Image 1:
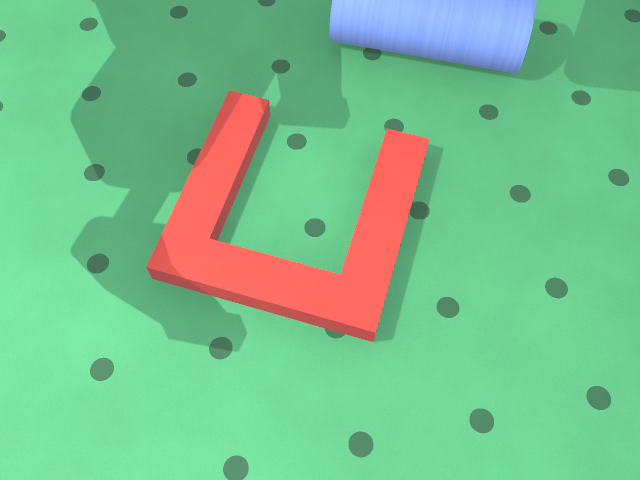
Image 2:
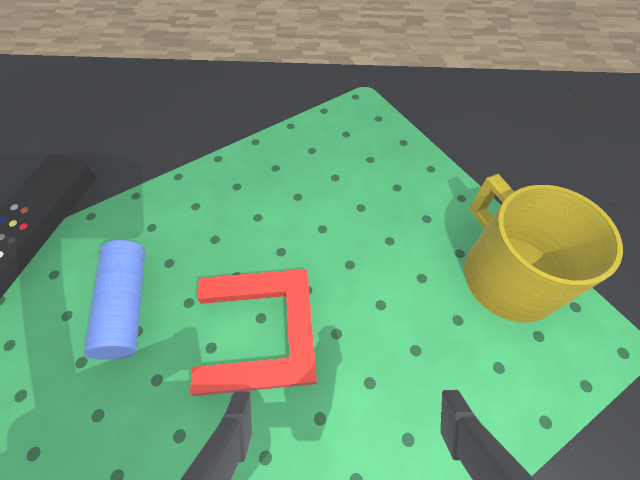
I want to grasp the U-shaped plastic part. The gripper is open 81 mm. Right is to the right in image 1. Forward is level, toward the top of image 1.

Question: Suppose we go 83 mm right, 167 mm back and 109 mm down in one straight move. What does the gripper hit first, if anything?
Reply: The mug
